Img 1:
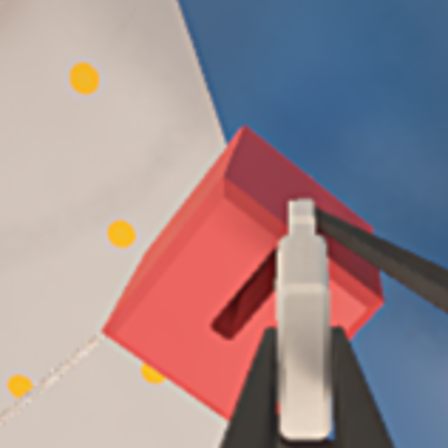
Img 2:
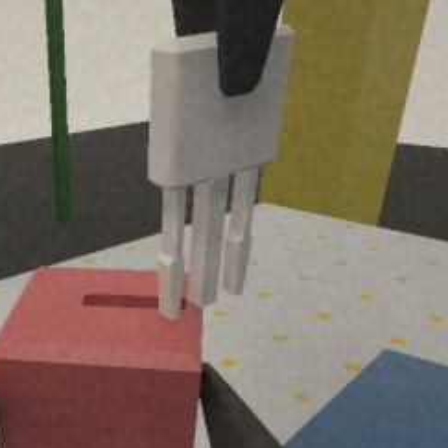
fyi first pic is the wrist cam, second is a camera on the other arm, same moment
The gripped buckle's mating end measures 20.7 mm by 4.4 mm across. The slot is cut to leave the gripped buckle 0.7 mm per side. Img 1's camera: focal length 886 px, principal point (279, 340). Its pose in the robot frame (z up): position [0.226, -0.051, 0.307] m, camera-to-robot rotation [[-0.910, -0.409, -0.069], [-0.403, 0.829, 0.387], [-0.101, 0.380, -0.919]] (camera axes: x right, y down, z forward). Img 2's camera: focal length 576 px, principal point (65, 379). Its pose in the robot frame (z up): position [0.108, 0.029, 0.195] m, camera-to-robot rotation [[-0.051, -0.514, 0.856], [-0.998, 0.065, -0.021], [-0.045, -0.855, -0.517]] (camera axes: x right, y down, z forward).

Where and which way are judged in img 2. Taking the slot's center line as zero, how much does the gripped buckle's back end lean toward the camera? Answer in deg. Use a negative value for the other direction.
2.2
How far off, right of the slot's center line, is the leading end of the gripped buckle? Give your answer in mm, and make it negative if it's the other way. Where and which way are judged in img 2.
14.1
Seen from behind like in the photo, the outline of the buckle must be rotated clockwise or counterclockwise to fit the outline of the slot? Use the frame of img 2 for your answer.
clockwise
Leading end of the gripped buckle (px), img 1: (302, 247)
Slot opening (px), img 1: (252, 295)
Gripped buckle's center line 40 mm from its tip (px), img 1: (304, 341)
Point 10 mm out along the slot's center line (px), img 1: (248, 315)
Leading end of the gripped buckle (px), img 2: (201, 302)
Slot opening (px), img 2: (133, 301)
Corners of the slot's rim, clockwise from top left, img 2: (85, 293), (186, 297), (185, 310), (80, 305)
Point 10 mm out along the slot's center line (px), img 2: (134, 258)
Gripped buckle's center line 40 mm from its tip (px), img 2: (219, 91)
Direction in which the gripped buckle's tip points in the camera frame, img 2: [0.07, 0.79, 0.60]
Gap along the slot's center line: 1.1 mm
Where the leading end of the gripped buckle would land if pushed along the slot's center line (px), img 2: (200, 307)
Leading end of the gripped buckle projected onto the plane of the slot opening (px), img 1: (302, 246)
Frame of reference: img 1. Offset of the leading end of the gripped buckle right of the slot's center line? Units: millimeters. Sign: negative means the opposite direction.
8.3
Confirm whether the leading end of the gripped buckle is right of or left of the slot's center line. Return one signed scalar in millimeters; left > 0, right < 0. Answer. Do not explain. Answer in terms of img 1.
-8.3
